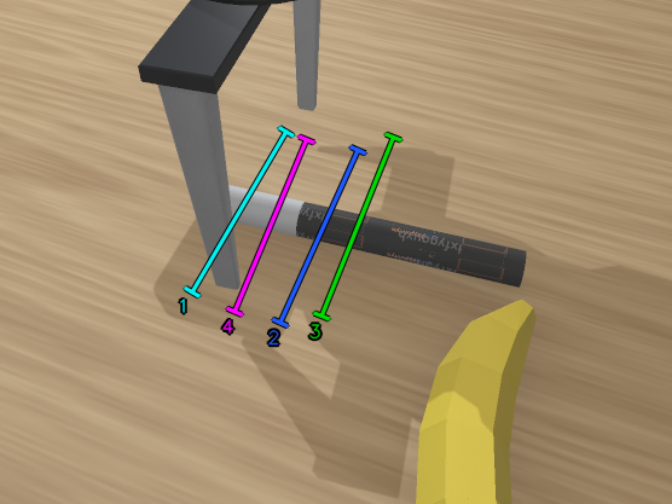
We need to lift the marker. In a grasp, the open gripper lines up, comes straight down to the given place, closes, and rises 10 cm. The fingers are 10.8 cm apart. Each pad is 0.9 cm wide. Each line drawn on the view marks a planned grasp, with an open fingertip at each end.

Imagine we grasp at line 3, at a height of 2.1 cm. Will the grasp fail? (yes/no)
yes
